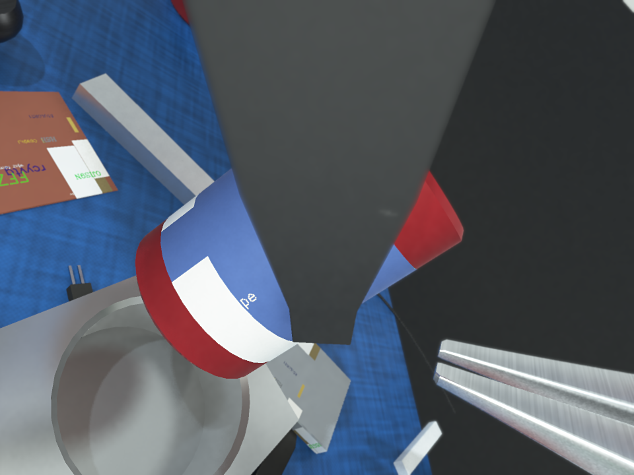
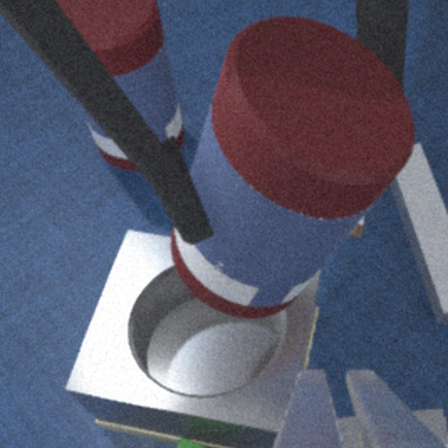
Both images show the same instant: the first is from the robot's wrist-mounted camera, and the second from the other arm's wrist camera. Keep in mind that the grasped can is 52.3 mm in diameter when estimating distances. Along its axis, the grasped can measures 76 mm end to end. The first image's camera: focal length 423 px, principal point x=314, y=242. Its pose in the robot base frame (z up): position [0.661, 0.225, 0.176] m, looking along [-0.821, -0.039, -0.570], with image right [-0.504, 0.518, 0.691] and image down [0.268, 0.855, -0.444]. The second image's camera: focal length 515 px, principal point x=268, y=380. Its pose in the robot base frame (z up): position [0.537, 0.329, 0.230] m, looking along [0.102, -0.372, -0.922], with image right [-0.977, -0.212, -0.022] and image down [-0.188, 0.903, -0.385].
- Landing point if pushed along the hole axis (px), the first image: x=165, y=326
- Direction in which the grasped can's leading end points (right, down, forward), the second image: [-0.34, 0.33, 0.88]
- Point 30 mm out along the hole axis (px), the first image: x=219, y=364
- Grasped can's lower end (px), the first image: x=200, y=303
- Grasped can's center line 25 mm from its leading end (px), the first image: x=262, y=259
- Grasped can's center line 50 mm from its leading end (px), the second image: x=289, y=165
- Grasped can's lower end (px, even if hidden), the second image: x=239, y=258
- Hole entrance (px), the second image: x=206, y=323
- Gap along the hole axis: 22.3 mm
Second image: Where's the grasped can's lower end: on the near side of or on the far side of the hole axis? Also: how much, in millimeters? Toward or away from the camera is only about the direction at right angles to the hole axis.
Far side, 12.2 mm
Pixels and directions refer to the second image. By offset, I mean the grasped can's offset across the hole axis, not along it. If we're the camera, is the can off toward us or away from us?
away from us
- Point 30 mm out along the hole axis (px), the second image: x=195, y=281
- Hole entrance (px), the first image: x=166, y=391
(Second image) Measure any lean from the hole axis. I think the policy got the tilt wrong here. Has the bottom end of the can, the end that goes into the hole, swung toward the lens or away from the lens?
away
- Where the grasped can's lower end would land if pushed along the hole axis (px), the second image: x=242, y=290
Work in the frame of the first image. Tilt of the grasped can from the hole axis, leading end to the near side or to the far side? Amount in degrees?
Near side, 21°
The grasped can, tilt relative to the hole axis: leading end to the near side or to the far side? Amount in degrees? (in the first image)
Near side, 21°
